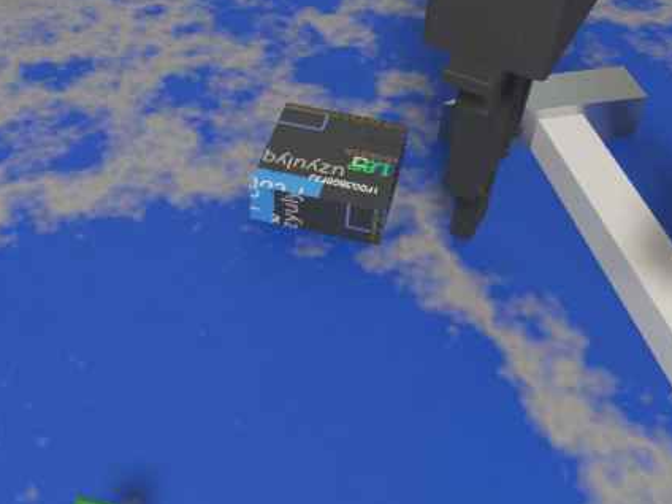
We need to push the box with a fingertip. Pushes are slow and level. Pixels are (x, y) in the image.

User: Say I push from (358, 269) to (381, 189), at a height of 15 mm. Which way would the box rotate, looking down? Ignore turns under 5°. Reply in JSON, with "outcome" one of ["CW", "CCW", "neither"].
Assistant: {"outcome": "CCW"}

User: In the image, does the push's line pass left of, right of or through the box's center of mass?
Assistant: Right of it

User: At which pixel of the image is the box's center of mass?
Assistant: (330, 170)
